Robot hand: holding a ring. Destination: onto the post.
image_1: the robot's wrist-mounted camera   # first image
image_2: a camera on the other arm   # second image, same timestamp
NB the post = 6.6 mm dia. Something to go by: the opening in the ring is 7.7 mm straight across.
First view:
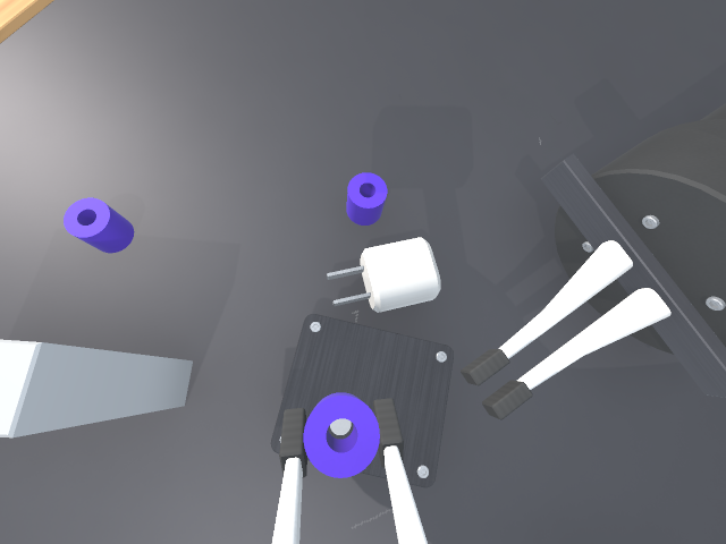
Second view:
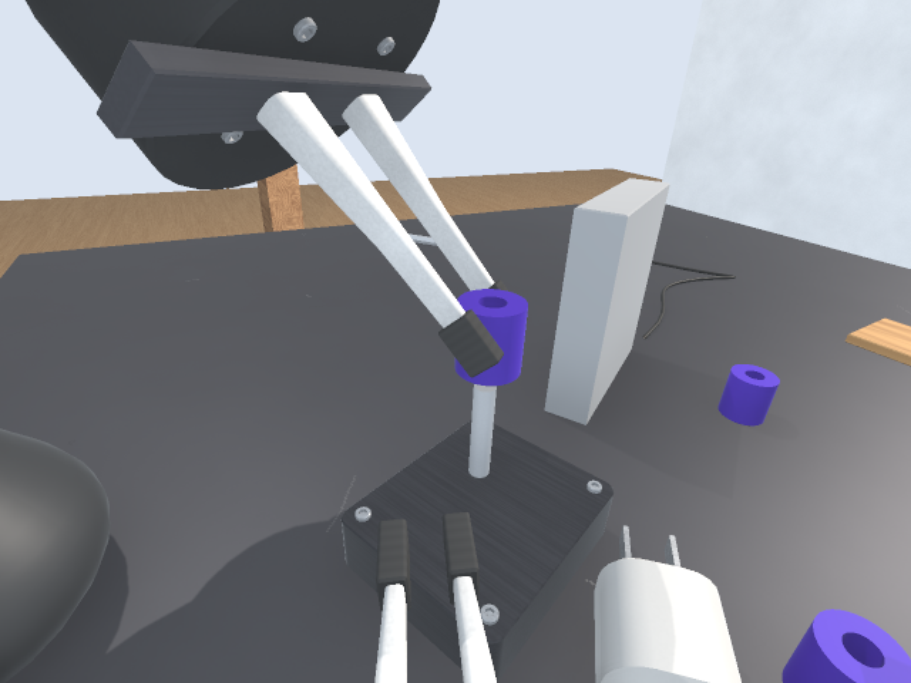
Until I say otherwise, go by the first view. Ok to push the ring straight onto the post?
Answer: Yes. It's lined up and straight, so push it straight on.
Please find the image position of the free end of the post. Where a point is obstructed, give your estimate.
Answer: [340, 424]
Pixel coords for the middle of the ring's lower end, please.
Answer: [340, 425]
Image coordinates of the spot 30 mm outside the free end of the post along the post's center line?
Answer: [342, 439]
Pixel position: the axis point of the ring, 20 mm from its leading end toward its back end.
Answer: [341, 435]
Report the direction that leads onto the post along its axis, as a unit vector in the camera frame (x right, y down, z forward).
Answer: [-0.08, 0.28, 0.96]
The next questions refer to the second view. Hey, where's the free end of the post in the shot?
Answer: [485, 385]
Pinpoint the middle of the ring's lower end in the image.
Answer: [487, 368]
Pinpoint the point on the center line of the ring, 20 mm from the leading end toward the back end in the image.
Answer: [492, 303]
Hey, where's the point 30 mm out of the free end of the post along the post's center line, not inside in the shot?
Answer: [492, 288]
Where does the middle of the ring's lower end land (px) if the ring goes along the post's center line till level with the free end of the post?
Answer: [486, 385]
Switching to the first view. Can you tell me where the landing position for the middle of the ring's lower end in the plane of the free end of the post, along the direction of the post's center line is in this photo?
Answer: [340, 422]
